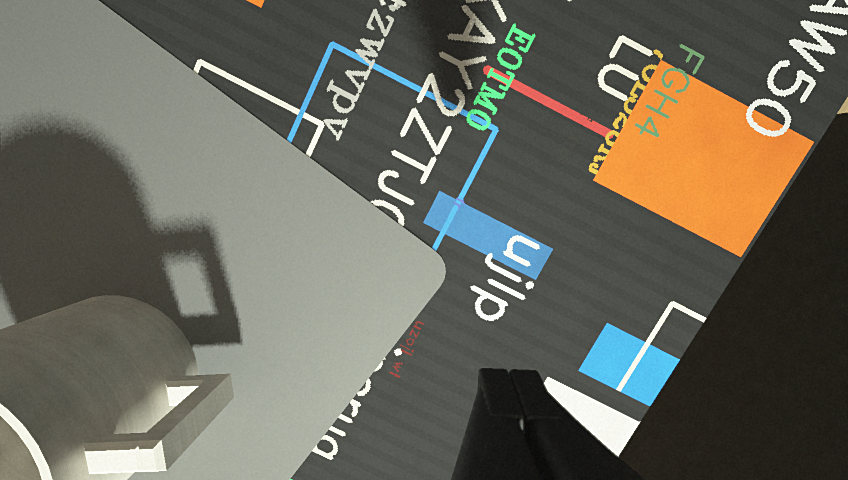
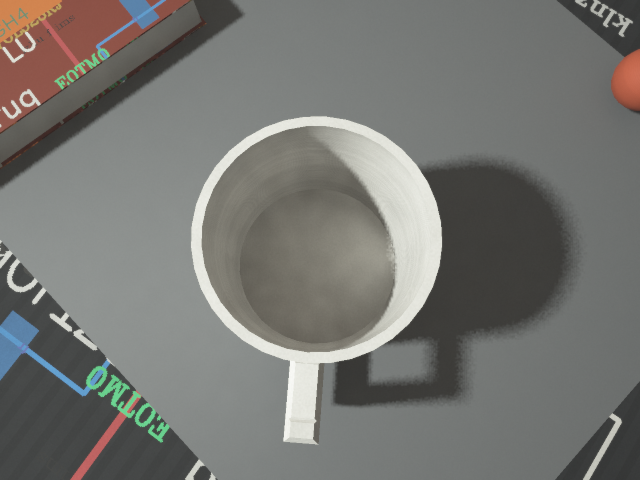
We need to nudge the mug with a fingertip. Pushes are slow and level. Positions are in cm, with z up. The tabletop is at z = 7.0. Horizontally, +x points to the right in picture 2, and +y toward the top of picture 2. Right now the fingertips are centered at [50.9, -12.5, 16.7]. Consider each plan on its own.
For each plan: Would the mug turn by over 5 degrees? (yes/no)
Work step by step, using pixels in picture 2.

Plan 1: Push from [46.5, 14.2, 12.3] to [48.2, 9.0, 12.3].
Center of mass: [316, 268]
Path: [249, 69] to [287, 186]
Looking along the push, its line passes 0.1 cm right of the center of mass.
That leaves almost no lever to turn it.
Answer: no

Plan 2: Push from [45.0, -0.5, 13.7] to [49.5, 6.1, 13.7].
Center of mass: [316, 268]
Path: [190, 438] to [318, 253]
The line of the push goes through the center of mass.
That leaves almost no lever to turn it.
Answer: no
